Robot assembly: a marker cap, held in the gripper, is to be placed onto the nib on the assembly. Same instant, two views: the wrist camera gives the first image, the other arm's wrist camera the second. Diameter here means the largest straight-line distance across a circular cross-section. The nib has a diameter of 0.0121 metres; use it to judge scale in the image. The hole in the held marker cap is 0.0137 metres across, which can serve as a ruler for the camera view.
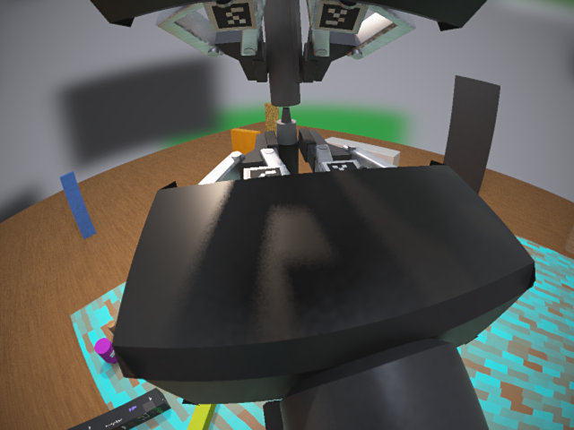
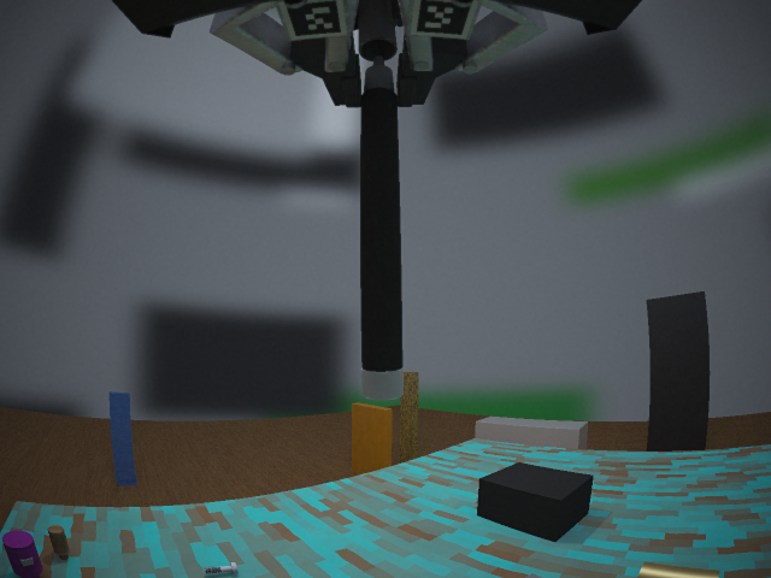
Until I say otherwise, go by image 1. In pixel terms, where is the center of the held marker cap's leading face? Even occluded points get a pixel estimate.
[285, 103]
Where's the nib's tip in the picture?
[286, 107]
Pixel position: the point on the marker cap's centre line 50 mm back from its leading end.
[279, 11]
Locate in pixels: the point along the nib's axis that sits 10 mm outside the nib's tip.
[285, 90]
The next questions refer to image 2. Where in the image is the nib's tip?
[378, 58]
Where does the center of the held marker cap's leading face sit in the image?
[378, 50]
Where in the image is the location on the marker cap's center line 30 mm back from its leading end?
[375, 8]
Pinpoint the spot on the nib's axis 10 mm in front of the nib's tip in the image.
[378, 41]
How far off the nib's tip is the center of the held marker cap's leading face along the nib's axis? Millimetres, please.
3 mm
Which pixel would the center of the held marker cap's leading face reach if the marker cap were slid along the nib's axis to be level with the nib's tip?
[378, 55]
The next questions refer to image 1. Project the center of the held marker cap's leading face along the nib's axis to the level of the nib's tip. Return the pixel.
[286, 108]
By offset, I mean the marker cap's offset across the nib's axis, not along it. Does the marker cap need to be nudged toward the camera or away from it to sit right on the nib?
Away from it
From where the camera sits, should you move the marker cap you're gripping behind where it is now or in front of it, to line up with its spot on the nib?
Behind
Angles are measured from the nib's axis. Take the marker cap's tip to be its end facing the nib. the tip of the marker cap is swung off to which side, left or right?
right
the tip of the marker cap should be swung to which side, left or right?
left
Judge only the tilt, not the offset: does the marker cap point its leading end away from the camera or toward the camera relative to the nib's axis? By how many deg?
toward, 2°
